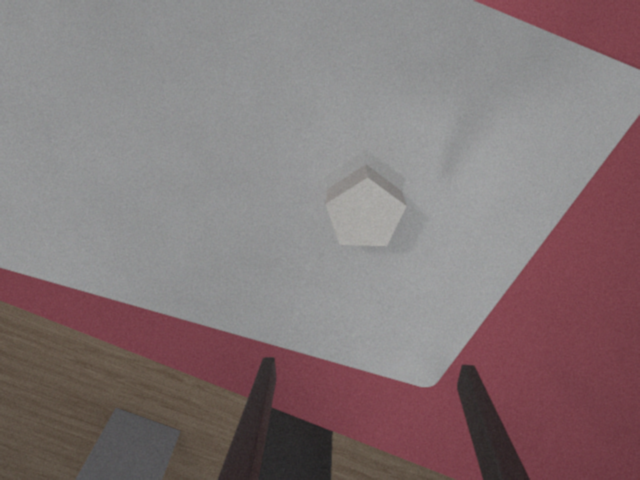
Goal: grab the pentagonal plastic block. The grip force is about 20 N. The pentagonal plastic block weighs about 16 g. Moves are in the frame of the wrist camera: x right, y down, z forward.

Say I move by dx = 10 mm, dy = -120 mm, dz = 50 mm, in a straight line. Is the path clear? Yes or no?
No
